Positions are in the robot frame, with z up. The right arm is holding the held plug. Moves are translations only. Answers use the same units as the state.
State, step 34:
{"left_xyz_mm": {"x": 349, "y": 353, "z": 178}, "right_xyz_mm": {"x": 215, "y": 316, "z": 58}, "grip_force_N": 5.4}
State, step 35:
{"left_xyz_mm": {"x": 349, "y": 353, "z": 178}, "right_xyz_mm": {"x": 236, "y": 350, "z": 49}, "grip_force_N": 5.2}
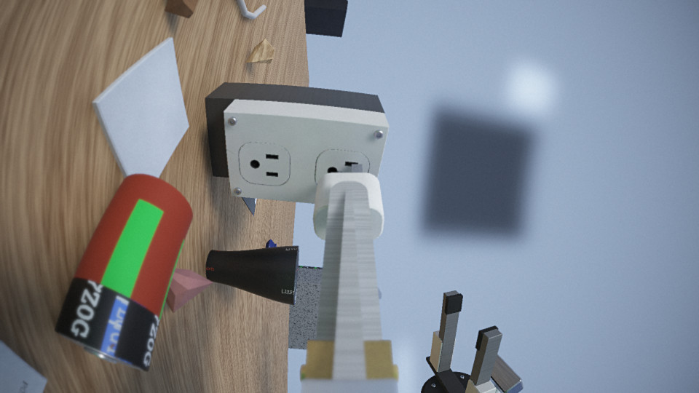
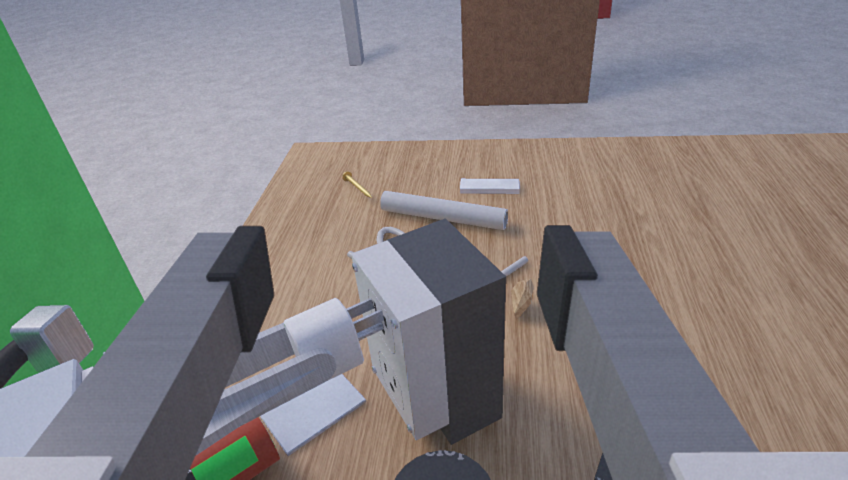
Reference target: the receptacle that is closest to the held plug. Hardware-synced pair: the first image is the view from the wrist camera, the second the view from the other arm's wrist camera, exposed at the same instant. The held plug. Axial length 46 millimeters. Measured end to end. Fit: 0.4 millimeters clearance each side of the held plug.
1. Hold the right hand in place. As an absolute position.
{"x": 236, "y": 350, "z": 49}
